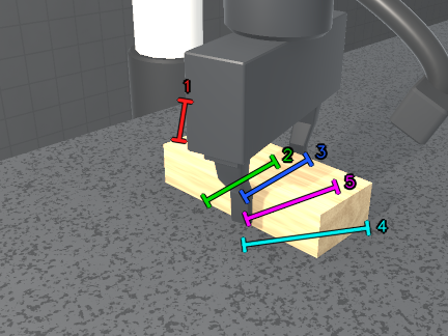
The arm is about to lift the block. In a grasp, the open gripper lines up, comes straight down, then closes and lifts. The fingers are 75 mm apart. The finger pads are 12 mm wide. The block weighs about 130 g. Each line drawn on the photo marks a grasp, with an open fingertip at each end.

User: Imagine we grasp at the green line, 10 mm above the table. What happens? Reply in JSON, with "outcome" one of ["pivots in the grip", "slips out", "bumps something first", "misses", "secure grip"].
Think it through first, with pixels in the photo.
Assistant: Open fingertips: [206, 200] and [274, 161]
Way in: clear.
The fingers overlap it by 19 mm from their tips.
Width at the pads: 54 mm
Once gripped, the pads press on it about 5° from head-on.
Weight: about 130 g
Center of mass: [262, 182], 17 mm horizontally from the middle of where it's gripped
The pads can hold that.
Answer: {"outcome": "secure grip"}
